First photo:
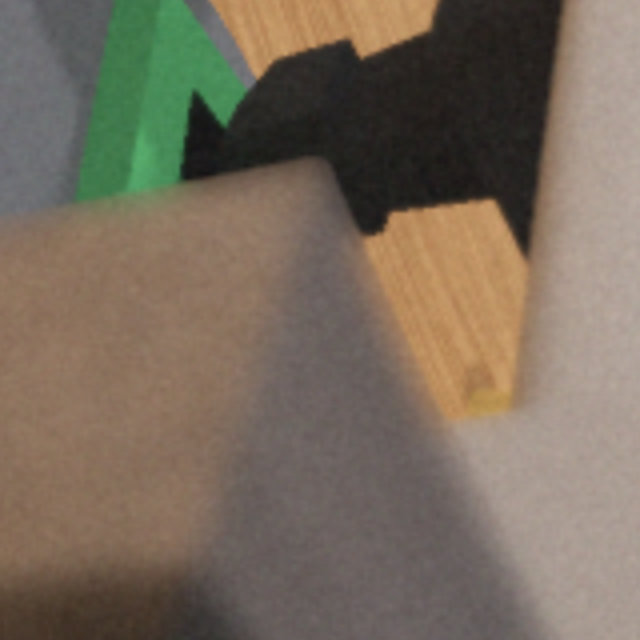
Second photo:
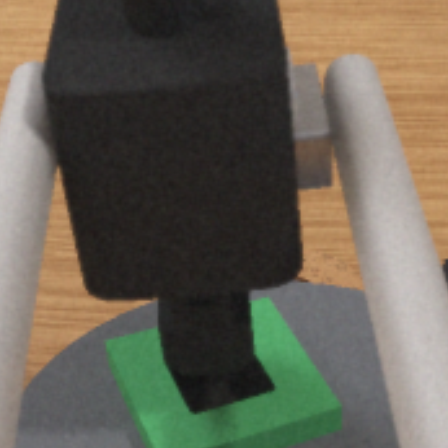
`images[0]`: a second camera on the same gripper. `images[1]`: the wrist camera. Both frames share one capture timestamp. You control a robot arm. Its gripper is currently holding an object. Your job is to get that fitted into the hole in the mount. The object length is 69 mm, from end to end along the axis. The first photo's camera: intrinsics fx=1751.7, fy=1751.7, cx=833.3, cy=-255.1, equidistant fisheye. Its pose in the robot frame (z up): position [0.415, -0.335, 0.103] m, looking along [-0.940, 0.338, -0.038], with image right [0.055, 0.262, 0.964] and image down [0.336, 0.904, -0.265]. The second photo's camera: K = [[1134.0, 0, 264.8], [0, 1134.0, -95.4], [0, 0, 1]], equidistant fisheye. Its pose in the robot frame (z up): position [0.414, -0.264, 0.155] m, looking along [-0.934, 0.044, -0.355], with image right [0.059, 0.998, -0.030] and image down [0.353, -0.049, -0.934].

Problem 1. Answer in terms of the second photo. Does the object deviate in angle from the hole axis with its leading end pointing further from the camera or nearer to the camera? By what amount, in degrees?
1 degree further

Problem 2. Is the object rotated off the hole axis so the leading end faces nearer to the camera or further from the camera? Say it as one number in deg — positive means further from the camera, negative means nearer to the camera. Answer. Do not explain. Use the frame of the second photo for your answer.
1

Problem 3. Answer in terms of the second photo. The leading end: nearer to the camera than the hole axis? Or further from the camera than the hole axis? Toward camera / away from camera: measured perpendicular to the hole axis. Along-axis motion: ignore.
further

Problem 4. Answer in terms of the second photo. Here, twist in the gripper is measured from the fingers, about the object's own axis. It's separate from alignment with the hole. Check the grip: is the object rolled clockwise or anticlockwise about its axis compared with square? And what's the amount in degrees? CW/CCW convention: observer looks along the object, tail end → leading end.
0 degrees

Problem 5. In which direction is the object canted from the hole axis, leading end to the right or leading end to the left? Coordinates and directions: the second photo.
right

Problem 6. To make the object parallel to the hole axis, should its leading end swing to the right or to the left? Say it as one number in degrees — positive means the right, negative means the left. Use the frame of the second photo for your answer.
-3

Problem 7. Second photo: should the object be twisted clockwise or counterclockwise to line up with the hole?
counterclockwise
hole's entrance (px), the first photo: [219, 188]
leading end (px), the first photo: [245, 166]
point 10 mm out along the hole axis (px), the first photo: [324, 165]
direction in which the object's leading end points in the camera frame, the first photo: [-0.95, 0.30, 0.07]
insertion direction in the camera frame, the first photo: [-0.96, 0.26, 0.04]
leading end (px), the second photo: [211, 355]
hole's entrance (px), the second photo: [218, 373]
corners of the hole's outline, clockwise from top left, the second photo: [161, 357], [243, 334], [277, 389], [191, 415]
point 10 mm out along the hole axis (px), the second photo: [214, 323]
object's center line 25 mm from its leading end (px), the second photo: [192, 219]
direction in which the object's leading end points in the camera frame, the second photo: [0.08, 0.93, 0.37]
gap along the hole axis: 0.25 cm
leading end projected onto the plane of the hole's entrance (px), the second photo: [212, 367]
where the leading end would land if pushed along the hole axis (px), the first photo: [220, 172]
